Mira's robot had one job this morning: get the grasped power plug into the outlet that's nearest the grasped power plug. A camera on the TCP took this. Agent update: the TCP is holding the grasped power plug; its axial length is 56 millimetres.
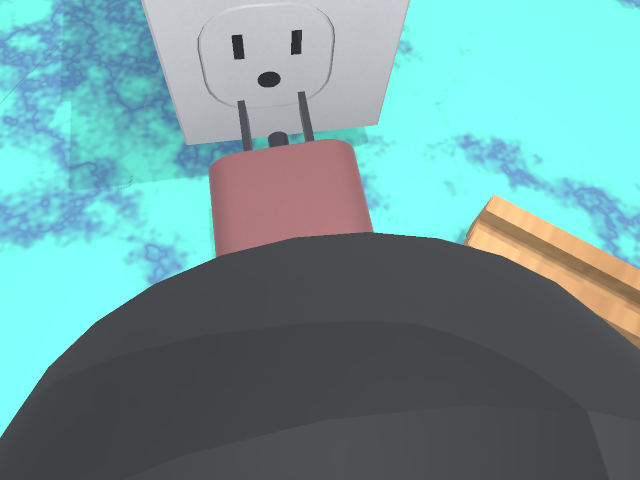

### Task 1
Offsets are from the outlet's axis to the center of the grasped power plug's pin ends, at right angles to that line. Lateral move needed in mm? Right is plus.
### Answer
0.6 mm

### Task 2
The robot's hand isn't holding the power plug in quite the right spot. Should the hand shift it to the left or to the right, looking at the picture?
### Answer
It should shift it to the right.

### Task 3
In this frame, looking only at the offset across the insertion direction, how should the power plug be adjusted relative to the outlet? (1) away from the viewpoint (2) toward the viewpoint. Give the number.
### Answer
2

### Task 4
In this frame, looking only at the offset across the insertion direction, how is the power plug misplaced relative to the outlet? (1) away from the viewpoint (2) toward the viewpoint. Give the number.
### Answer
1

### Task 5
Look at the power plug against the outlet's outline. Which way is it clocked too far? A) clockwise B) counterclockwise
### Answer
B

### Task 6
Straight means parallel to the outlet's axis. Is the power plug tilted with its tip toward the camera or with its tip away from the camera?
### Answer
It's tilted 3° with its tip away from the camera.

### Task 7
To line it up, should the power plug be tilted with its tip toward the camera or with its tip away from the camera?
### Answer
Tilt it 3° with its tip toward the camera.

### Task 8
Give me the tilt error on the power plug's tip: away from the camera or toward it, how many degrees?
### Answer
Away from the camera, 3°
